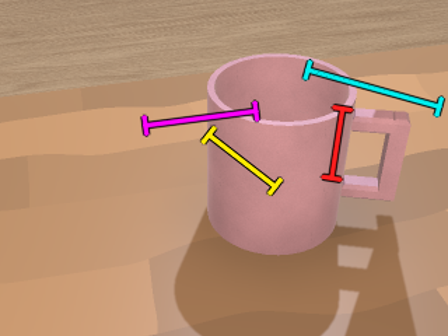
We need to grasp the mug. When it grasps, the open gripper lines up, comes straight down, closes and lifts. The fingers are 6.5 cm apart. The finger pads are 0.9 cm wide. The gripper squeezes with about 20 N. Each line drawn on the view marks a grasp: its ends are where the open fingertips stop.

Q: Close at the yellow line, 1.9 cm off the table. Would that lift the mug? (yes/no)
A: yes
